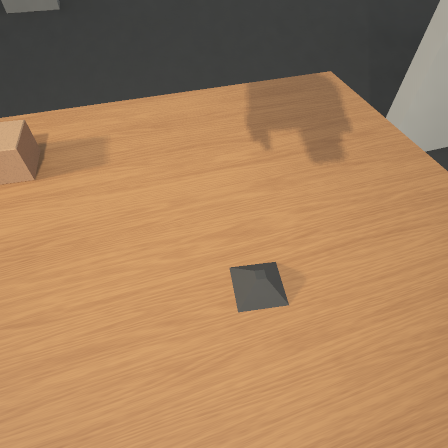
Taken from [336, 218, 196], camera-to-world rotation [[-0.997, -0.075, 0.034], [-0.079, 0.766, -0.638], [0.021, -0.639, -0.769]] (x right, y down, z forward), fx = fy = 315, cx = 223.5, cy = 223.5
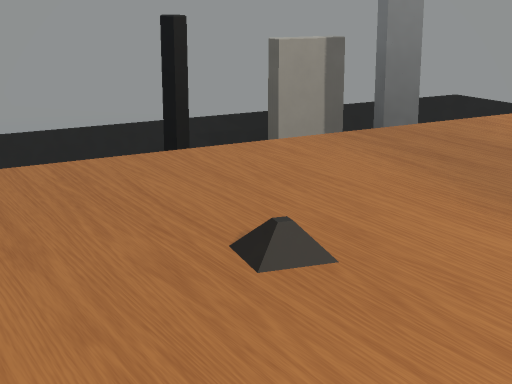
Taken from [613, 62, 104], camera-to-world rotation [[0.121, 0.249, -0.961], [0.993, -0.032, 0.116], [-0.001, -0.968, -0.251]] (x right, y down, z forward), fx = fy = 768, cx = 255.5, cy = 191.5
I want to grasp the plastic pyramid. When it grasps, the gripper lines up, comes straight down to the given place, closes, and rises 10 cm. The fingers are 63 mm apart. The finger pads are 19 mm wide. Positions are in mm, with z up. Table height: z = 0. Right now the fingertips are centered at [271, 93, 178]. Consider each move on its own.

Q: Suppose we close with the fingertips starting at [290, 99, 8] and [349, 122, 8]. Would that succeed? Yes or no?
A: No

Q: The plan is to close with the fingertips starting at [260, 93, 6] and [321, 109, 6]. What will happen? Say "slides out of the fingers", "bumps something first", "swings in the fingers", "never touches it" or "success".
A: bumps something first
